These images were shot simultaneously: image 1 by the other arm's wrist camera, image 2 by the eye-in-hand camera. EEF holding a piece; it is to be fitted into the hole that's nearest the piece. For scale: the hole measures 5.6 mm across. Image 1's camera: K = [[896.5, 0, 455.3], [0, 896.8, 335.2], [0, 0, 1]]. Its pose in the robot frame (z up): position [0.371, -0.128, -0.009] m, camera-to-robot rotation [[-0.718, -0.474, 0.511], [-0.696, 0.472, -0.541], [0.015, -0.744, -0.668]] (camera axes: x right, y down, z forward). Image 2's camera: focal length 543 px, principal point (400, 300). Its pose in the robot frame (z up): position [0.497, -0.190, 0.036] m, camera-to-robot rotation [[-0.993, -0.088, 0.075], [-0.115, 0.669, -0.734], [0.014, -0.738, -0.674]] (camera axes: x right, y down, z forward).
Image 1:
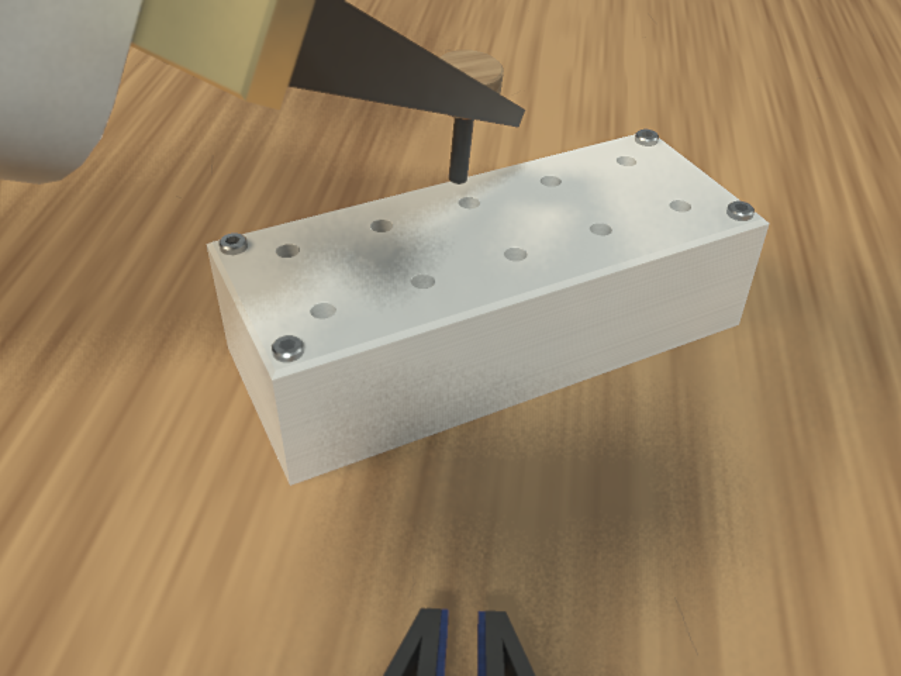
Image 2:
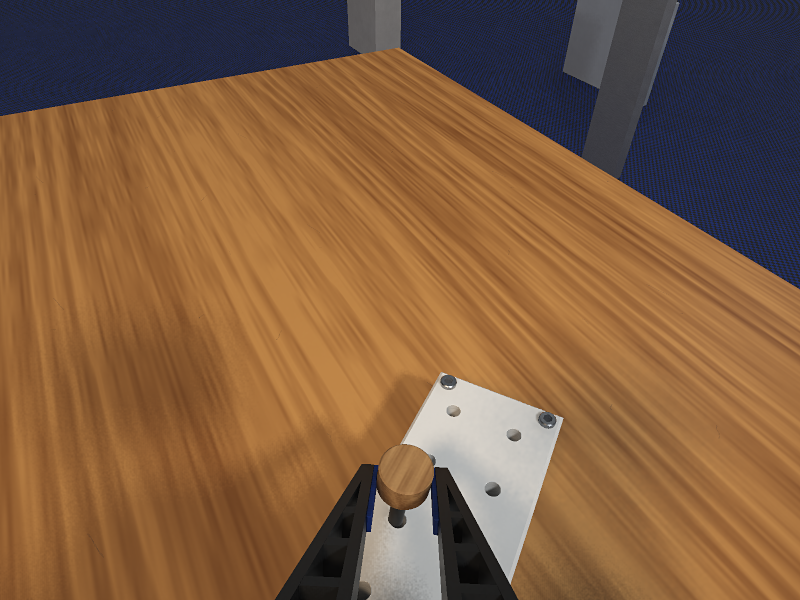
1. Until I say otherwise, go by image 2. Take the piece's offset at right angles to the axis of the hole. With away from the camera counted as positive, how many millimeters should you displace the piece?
4.0 mm

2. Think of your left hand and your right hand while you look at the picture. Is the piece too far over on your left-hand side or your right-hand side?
It's too far over on the left-hand side.

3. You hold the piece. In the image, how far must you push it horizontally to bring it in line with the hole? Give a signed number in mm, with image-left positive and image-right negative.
-0.8 mm
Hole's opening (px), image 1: (469, 202)
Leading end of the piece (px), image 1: (457, 178)
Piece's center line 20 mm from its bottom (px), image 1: (465, 108)
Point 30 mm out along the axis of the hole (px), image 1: (472, 96)
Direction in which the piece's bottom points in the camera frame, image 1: [-0.09, 0.70, 0.71]
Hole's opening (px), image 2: (398, 519)
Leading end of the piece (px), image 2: (395, 519)
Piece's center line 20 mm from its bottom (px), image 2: (402, 487)
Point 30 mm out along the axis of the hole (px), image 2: (399, 472)
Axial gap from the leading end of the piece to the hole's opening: 8.9 mm
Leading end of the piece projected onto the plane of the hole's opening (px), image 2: (395, 531)
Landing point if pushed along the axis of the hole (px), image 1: (457, 208)

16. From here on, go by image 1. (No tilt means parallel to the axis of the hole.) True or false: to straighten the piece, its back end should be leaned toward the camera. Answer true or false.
false

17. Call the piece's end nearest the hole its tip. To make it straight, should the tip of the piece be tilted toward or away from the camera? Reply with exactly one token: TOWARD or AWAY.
TOWARD
